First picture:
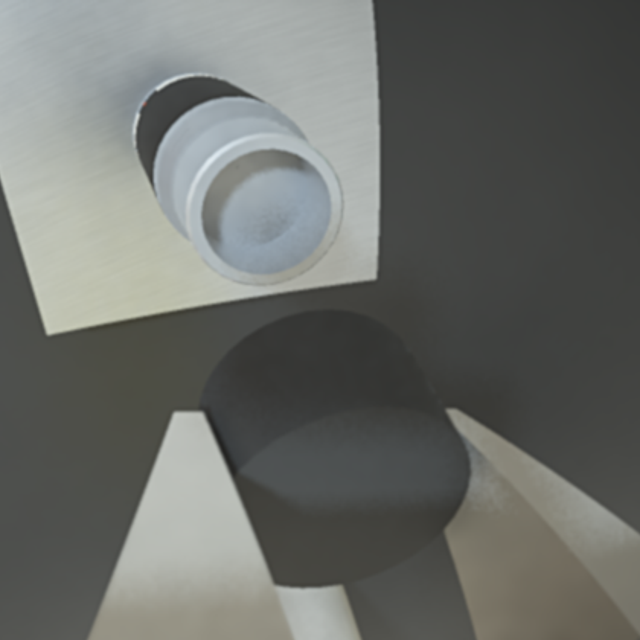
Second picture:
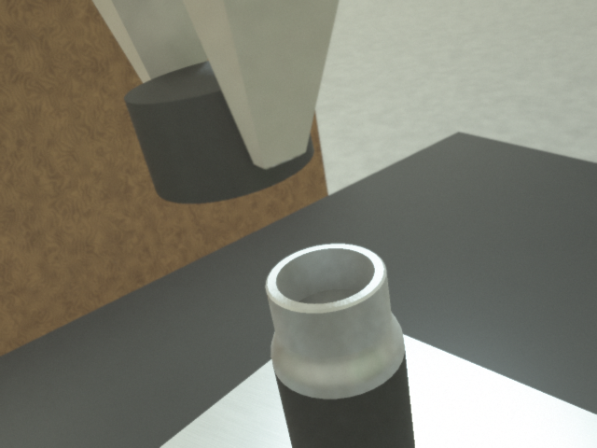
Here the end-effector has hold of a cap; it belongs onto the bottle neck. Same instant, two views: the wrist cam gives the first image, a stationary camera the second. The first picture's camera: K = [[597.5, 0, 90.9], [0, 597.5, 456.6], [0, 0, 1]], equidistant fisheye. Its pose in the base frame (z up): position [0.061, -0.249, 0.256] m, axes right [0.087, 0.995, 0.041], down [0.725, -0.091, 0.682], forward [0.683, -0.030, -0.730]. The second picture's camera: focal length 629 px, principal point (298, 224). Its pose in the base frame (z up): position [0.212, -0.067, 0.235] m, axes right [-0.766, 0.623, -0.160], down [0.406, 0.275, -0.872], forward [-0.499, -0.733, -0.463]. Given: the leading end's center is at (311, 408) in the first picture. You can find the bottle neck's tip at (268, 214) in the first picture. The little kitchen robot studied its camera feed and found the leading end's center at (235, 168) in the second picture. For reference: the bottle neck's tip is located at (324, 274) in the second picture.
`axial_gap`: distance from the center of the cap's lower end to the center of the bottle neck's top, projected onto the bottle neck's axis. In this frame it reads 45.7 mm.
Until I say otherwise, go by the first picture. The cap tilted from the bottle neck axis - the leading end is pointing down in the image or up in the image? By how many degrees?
1 degree up
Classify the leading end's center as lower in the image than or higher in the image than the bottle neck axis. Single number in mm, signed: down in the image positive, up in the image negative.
22
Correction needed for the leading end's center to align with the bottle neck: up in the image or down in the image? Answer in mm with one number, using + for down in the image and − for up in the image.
-22
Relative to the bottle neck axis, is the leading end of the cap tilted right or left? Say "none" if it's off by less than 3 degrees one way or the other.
right
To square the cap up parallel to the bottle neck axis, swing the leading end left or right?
left
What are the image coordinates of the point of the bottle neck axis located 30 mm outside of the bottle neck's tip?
(312, 268)
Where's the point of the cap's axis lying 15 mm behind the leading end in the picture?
(331, 463)
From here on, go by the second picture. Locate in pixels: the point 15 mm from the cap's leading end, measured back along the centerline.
(220, 116)
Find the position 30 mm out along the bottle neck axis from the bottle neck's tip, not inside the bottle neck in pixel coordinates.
(310, 191)
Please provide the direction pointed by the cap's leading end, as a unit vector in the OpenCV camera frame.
[0.22, 0.88, 0.42]
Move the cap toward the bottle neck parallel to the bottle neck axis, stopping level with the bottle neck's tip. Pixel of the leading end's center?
(265, 303)
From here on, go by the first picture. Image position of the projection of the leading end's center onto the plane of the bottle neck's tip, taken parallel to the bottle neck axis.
(252, 296)
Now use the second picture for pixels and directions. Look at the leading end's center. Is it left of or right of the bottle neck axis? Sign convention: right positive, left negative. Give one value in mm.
-20
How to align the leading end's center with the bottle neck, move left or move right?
right
